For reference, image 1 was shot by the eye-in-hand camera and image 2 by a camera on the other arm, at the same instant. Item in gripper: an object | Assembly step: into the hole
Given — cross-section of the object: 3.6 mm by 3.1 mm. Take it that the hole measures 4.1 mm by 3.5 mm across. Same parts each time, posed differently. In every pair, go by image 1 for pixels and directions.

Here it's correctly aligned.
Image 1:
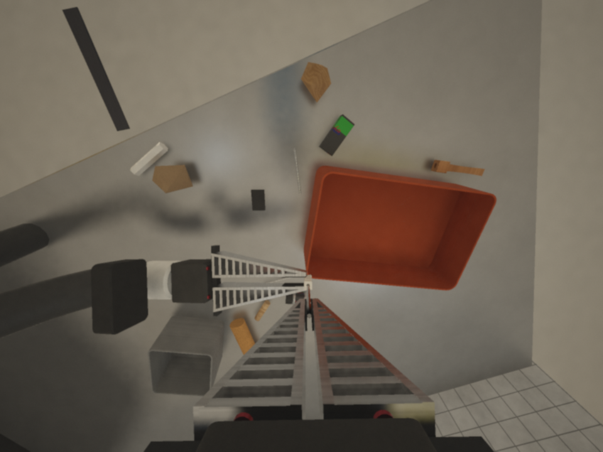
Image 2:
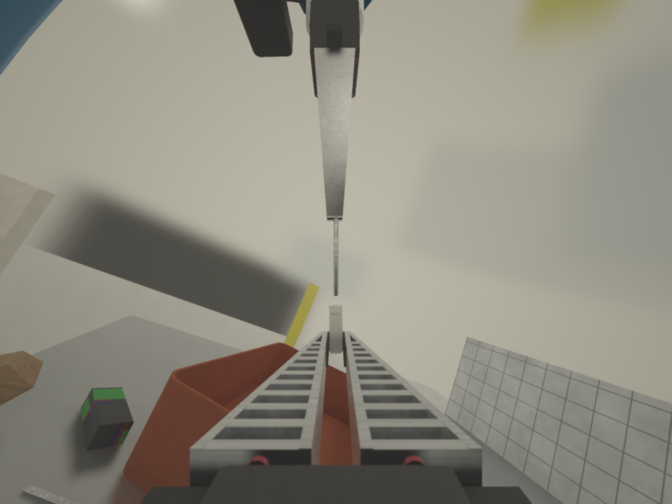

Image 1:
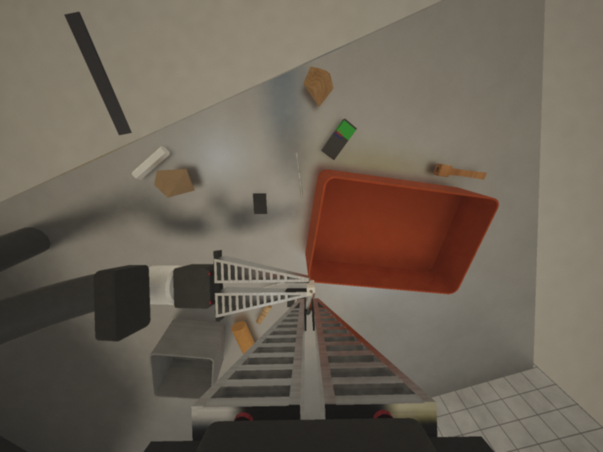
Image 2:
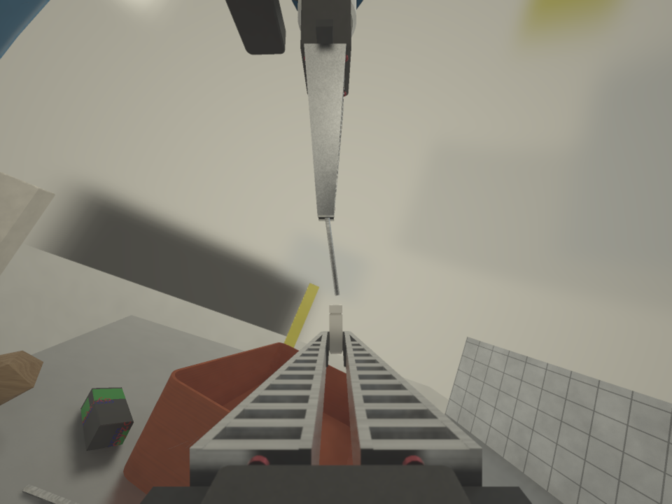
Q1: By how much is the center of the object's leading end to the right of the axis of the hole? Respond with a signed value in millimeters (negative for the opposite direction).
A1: 2.7
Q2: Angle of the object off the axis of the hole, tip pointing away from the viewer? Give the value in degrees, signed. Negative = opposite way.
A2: 8
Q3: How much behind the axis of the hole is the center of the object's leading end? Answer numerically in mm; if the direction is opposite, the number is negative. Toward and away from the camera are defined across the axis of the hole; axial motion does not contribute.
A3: 1.2
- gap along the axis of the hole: 6.5 mm

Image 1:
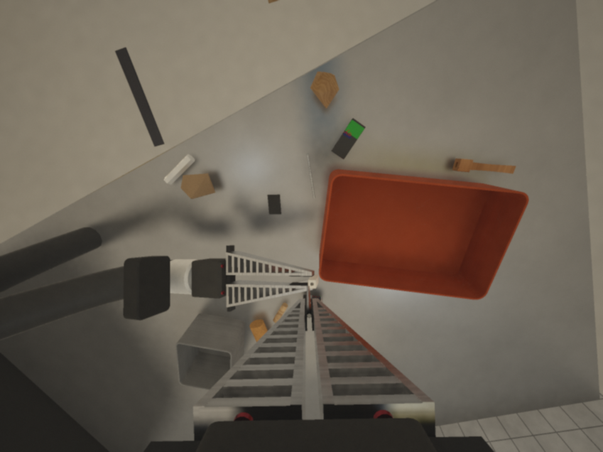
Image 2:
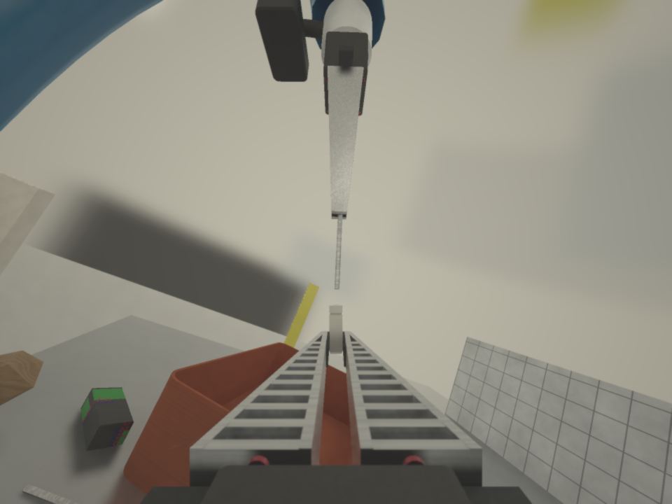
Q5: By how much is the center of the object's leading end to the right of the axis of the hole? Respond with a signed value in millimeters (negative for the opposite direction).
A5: -2.7
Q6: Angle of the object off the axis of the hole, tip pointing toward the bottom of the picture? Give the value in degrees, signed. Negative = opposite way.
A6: -2
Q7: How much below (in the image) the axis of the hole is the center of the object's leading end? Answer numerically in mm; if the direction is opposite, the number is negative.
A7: 0.7
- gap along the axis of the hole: 11.0 mm

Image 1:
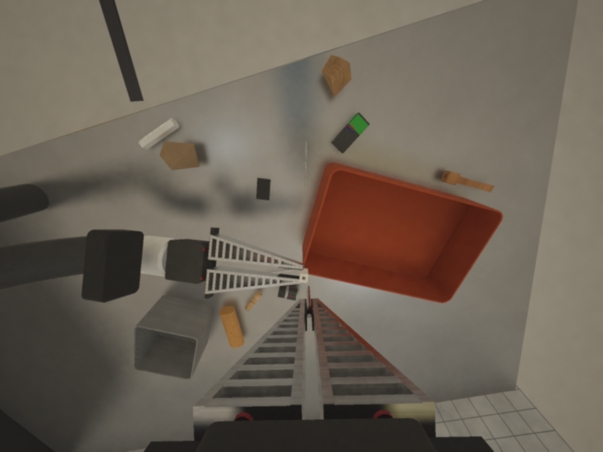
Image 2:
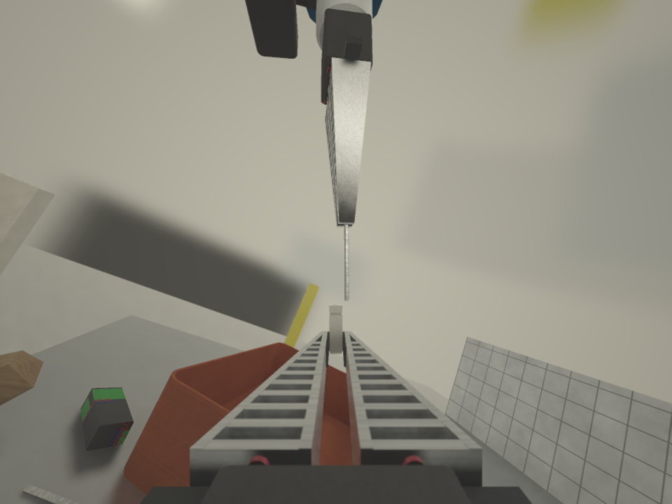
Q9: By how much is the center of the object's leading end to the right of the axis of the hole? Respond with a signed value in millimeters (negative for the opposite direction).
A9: 4.6
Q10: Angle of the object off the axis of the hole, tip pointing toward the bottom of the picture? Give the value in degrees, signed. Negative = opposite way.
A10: 0
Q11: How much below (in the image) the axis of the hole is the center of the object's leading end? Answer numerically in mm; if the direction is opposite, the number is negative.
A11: 8.5
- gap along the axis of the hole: 2.7 mm
